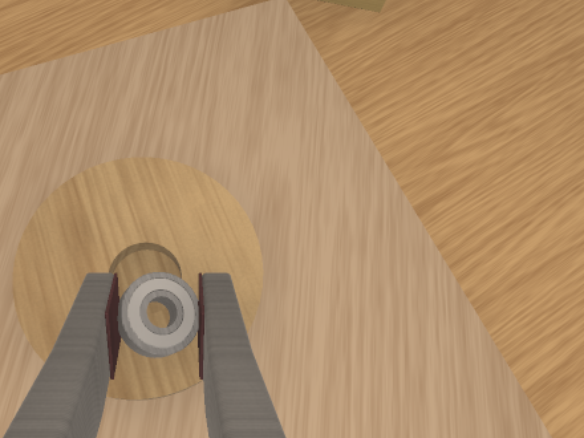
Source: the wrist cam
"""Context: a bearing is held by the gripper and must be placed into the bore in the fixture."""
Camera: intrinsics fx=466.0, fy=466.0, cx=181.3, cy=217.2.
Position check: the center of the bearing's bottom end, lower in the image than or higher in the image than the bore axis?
lower

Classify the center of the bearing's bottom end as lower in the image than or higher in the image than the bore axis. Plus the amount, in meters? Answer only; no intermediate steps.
lower, 0.014 m

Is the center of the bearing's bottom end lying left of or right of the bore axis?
right

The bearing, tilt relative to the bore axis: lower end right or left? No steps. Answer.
left

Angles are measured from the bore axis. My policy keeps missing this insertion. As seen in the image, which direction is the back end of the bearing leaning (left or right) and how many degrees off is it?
Right, 18 degrees

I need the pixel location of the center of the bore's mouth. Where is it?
(144, 277)

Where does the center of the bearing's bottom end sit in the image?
(155, 316)

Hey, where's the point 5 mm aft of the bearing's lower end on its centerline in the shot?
(159, 313)

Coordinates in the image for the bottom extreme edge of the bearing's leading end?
(154, 357)

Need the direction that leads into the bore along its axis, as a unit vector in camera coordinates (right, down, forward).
[0.00, 0.39, 0.92]

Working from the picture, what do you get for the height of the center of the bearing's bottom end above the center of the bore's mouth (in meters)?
0.006 m

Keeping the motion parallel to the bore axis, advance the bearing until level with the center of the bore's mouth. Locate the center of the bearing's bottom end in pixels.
(156, 320)
